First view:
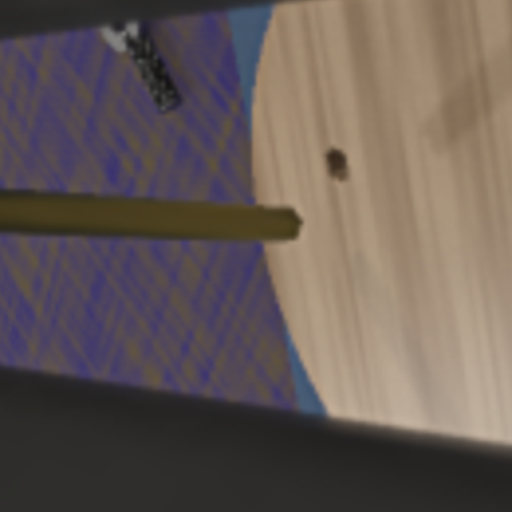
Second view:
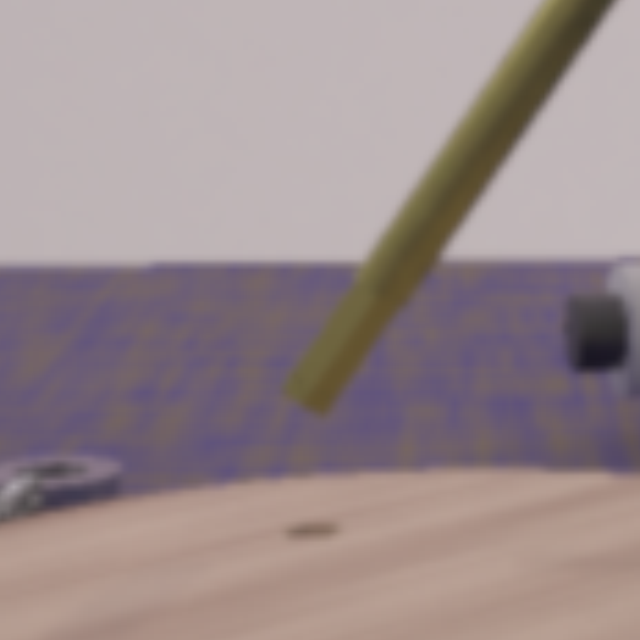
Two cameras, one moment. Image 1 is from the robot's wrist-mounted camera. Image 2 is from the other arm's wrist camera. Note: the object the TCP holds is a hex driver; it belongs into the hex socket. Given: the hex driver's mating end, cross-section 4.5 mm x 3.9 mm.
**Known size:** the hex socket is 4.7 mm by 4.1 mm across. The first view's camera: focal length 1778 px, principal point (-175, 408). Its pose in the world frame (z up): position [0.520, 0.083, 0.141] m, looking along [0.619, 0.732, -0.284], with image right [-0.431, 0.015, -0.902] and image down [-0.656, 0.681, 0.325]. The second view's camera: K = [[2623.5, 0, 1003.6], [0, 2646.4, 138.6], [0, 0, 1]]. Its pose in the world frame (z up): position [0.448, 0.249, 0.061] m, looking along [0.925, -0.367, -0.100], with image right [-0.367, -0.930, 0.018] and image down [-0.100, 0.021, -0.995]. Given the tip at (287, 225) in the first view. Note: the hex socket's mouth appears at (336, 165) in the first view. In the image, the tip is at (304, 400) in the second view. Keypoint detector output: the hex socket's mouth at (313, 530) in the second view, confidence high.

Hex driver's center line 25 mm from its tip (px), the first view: (182, 220)
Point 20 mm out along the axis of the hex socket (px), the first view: (200, 212)
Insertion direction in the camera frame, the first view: [0.90, -0.32, 0.28]
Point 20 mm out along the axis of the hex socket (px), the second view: (310, 267)
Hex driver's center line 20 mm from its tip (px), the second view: (457, 179)
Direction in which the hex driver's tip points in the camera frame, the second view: [-0.58, 0.81, 0.09]
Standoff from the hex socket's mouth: 11.1 mm
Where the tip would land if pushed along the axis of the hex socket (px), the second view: (306, 549)
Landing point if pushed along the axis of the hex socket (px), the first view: (362, 198)

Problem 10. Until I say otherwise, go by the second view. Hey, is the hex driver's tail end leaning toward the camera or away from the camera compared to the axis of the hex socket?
Toward

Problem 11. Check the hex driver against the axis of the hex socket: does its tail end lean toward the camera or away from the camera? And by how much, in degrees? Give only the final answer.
11 degrees toward

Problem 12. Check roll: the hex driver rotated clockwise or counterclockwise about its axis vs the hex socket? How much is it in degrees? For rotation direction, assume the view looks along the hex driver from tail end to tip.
Can't tell exactly from this view: somewhere between 30 degrees clockwise and 0 degrees. A closer look or another angle would help.

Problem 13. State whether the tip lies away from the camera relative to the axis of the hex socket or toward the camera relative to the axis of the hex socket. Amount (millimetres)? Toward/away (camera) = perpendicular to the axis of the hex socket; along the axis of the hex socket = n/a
5.7 mm toward

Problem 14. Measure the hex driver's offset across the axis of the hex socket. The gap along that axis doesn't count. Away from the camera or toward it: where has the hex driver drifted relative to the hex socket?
Toward it

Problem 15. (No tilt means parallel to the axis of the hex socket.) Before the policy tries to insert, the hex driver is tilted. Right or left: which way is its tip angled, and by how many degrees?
Left, 33 degrees

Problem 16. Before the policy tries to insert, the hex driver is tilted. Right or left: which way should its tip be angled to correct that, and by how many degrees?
Right, 33 degrees

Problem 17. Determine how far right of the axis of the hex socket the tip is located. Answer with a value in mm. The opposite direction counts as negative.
-0.5
